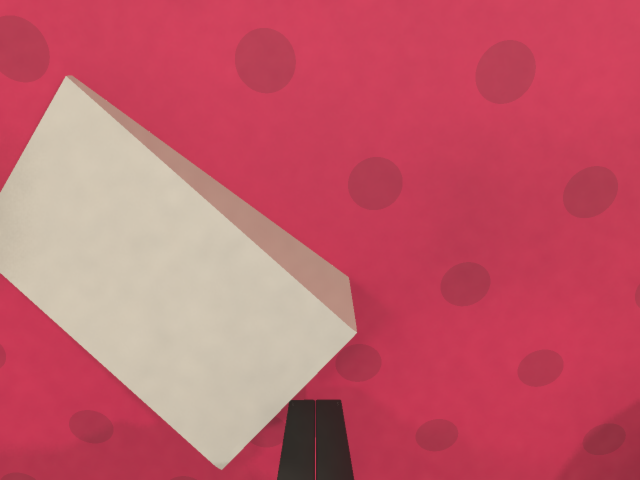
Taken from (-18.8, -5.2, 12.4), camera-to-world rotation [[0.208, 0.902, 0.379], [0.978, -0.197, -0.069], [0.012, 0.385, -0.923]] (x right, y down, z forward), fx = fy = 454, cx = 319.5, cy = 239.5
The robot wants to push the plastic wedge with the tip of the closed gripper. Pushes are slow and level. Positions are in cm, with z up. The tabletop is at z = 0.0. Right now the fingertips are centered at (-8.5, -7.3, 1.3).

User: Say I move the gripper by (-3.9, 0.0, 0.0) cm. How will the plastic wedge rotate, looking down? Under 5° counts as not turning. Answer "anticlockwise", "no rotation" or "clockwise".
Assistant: anticlockwise
